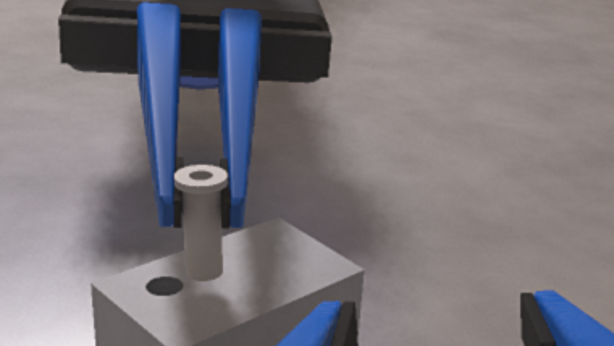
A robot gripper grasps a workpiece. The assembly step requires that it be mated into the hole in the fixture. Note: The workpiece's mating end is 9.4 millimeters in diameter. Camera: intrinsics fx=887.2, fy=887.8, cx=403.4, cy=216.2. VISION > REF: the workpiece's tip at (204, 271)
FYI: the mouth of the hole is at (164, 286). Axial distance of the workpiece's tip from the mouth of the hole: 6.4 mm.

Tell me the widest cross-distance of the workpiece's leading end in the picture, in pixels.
37 px
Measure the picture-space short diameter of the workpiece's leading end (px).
18 px
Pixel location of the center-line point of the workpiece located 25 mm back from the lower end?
(201, 183)
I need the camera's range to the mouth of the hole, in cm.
24.2 cm
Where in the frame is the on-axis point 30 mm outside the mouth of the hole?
(161, 183)
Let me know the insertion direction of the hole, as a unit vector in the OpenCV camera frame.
[-0.10, 0.88, 0.46]
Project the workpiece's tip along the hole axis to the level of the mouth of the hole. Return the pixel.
(204, 292)
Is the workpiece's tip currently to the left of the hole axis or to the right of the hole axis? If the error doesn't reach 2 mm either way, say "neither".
Right
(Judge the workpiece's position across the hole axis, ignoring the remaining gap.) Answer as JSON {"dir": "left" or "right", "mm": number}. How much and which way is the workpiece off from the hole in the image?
{"dir": "right", "mm": 10.2}
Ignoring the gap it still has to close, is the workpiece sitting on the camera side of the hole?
Yes
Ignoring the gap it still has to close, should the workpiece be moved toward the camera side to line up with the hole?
No
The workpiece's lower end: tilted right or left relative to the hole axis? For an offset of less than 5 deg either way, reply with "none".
none
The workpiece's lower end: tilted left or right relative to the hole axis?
Right
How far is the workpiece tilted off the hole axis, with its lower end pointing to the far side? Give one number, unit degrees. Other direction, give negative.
-2
